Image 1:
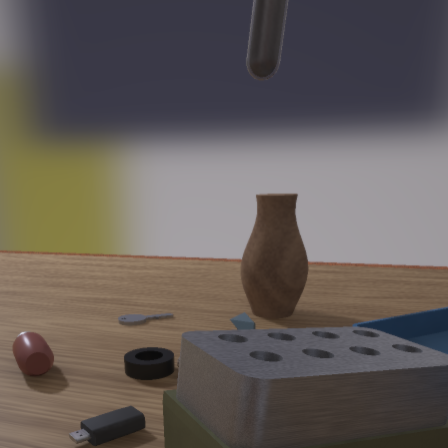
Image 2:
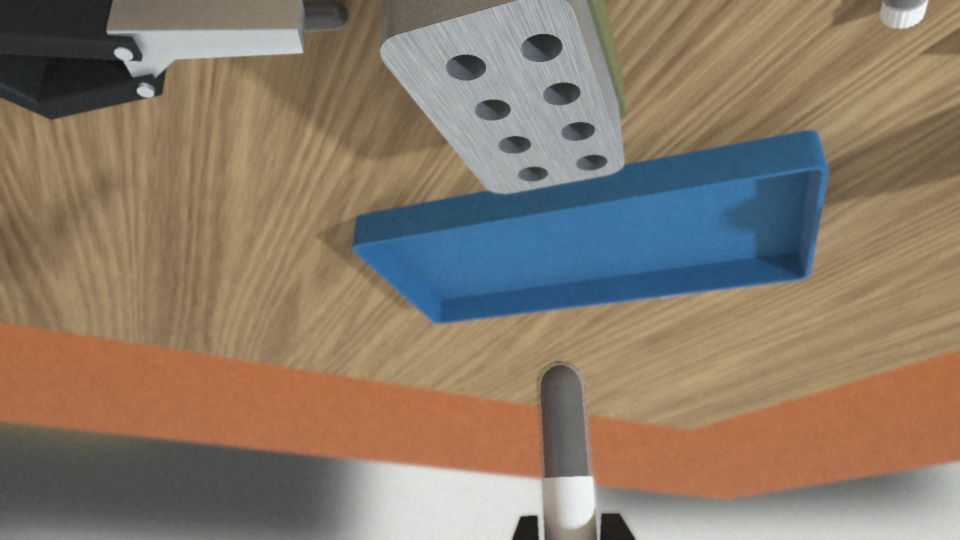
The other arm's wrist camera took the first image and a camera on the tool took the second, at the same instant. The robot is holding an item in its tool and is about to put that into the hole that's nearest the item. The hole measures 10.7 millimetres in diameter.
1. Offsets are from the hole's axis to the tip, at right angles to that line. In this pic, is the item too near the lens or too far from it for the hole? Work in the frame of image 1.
Too near
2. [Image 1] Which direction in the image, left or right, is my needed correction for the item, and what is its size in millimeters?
Right, 1.3 mm
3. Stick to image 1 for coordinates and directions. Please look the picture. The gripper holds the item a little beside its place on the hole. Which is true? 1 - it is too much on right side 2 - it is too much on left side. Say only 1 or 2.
2
